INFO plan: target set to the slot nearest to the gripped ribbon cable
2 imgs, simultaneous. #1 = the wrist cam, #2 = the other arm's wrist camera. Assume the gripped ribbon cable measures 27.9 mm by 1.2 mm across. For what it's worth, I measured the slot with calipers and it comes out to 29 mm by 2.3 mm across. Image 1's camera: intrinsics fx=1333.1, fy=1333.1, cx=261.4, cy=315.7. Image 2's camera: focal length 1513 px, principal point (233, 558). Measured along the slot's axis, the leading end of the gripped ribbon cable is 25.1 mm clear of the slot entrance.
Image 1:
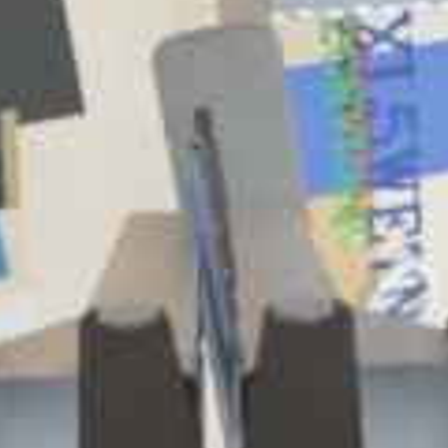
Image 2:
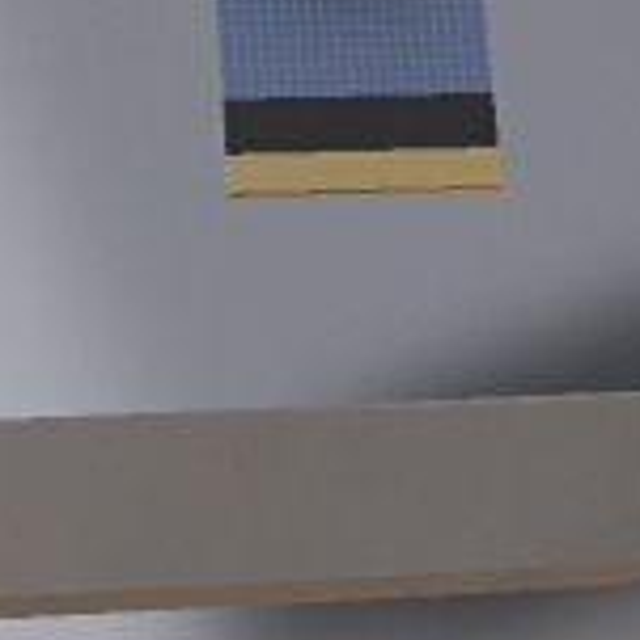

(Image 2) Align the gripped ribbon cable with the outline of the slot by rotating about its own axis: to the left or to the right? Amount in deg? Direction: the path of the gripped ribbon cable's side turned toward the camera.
0.0 degrees
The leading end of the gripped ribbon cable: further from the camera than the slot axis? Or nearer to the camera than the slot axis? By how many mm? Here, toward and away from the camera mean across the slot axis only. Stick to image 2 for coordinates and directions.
0 mm
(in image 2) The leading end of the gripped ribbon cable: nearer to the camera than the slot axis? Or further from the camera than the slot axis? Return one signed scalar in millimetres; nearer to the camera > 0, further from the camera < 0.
0
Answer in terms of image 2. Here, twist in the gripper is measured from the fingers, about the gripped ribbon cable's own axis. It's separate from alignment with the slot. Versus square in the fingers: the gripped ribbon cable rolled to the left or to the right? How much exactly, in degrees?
8.3 degrees right
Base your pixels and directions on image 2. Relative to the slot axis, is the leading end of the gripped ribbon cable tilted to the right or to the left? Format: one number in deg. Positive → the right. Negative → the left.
0.1
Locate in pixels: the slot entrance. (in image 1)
(219, 209)
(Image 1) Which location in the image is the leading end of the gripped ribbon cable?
(216, 249)
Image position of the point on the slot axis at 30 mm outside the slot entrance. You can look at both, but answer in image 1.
(219, 254)
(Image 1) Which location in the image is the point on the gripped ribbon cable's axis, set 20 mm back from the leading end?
(216, 287)
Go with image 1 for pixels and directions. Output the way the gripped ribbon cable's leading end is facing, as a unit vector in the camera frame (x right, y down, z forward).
[-0.03, -0.26, 0.97]
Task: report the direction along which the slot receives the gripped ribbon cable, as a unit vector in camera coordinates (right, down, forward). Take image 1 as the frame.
[-0.03, -0.26, 0.97]
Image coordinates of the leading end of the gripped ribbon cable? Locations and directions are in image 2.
(366, 190)
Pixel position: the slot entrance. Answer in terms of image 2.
(389, 431)
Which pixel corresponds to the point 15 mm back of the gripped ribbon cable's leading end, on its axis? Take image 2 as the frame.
(354, 52)
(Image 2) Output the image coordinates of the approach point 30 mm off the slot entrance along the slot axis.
(365, 143)
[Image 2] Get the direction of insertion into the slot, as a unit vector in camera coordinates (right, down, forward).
[0.07, 0.99, -0.14]
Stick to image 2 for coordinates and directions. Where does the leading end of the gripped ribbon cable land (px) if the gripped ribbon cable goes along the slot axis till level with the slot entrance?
(386, 432)
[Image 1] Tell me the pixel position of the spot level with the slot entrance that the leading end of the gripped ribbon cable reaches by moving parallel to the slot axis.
(216, 212)
